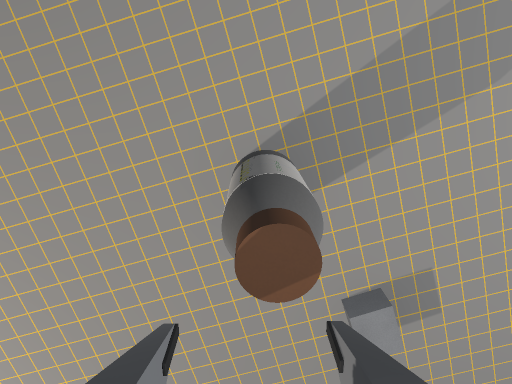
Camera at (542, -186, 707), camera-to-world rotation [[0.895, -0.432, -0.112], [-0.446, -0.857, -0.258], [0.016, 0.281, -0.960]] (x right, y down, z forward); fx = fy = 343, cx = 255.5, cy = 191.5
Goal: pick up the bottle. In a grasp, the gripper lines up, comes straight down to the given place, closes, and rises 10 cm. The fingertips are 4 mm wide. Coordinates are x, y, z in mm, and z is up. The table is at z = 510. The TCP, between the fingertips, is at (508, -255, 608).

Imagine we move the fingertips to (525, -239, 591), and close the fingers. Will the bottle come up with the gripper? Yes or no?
Yes

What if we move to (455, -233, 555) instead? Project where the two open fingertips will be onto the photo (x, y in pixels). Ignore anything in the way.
(83, 265) and (186, 263)

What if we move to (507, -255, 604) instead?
(179, 321) and (321, 319)

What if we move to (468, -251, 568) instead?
(115, 297) and (224, 295)

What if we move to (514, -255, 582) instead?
(205, 280) and (327, 278)

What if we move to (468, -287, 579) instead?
(151, 372) and (260, 370)

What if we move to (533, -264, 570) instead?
(255, 263) and (367, 262)
